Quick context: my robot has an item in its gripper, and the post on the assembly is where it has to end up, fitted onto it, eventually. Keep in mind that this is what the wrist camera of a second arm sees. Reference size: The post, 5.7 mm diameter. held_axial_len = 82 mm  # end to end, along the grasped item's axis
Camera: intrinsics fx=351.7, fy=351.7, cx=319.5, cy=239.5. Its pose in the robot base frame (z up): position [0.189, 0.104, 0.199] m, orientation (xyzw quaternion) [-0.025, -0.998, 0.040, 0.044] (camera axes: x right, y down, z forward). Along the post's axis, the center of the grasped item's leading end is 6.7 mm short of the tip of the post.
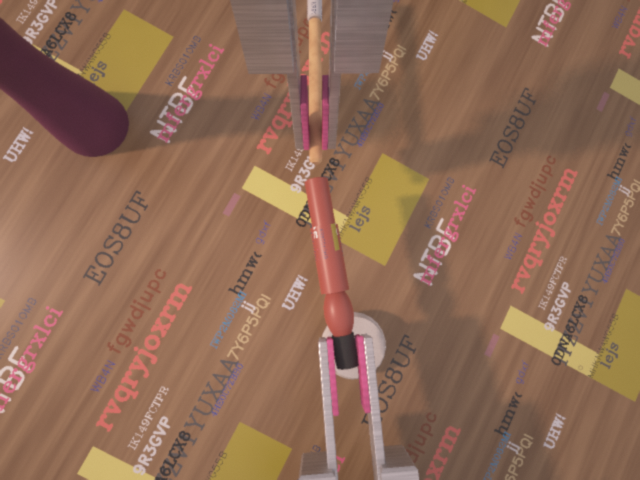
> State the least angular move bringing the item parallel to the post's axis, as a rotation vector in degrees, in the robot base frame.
[1, 0, -9]
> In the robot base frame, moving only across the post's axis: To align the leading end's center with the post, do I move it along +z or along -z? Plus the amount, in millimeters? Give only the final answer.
3.7 mm +z
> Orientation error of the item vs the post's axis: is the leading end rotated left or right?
left
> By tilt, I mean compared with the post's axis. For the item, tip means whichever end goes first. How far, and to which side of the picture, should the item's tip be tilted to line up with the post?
9.2° to the right
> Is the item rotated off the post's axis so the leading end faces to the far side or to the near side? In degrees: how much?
1.8 degrees to the near side
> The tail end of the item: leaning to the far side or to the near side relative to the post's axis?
far side
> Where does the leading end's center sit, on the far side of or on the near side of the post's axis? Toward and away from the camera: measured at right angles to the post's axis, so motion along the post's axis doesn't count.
far side
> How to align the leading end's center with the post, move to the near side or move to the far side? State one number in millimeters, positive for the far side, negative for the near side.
-3.8
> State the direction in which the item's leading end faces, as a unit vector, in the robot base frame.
[0.11, -0.99, -0.03]
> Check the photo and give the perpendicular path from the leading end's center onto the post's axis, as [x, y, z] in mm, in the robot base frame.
[0.4, -0.2, 3.7]
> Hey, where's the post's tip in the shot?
[315, 163]
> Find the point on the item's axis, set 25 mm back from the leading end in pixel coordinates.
[325, 234]
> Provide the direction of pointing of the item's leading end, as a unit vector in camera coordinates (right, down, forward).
[-0.17, -0.98, 0.09]
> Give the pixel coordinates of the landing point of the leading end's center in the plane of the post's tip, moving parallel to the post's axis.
[316, 166]
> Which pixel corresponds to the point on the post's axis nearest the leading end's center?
[315, 177]
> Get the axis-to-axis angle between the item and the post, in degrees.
9.3
